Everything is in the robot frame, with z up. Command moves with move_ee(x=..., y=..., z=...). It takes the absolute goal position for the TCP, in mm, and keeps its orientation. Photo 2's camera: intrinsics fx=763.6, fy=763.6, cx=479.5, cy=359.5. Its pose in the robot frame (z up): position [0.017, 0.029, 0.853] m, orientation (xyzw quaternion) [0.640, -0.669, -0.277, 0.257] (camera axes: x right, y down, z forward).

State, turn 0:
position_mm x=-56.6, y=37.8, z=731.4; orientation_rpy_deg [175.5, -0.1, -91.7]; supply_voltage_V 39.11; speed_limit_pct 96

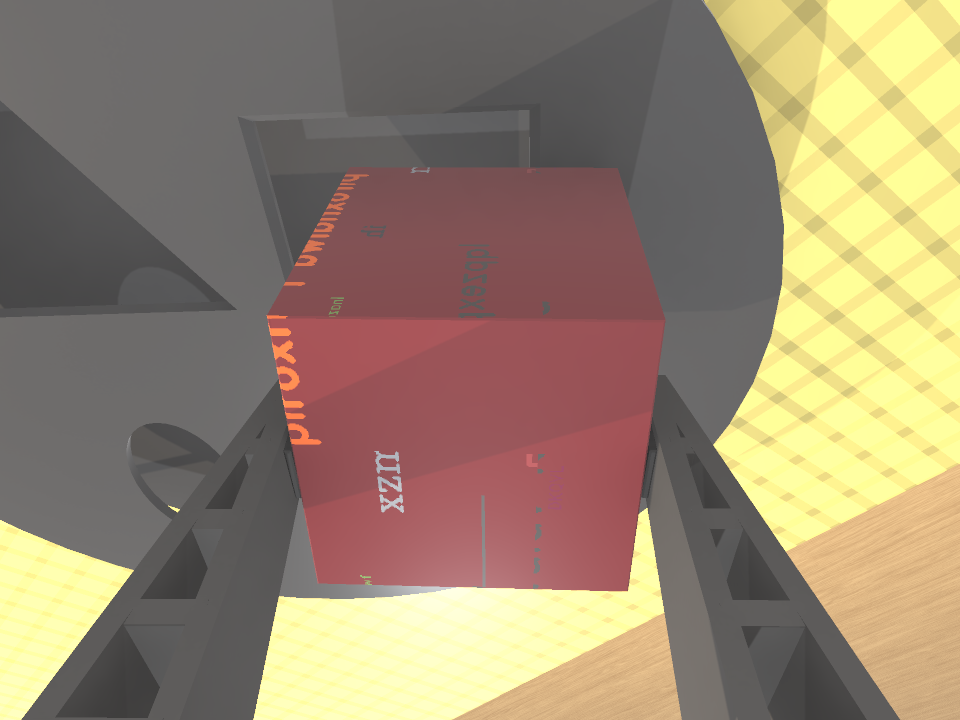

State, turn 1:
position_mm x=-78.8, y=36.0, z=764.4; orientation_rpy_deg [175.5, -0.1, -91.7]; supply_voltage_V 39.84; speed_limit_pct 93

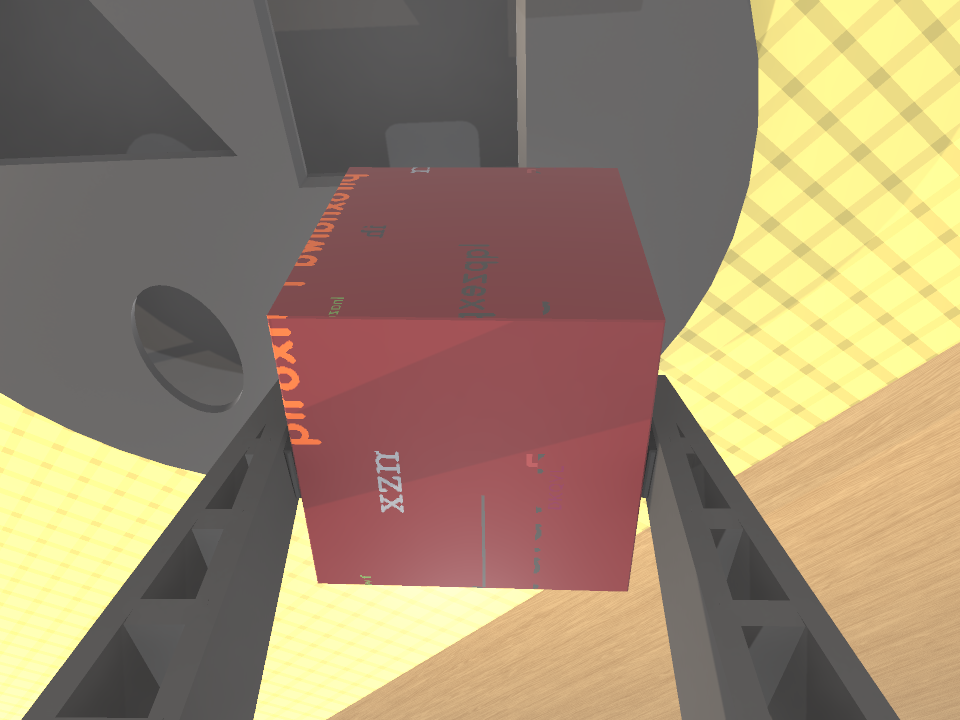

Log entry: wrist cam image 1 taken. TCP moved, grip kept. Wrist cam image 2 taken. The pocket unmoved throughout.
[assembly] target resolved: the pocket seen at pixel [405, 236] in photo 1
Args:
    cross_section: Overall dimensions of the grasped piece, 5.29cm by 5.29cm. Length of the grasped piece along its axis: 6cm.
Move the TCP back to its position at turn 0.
move_ee(x=-56.6, y=37.8, z=731.4)

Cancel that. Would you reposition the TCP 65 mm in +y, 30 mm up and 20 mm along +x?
move_ee(x=-58.8, y=101.0, z=794.4)
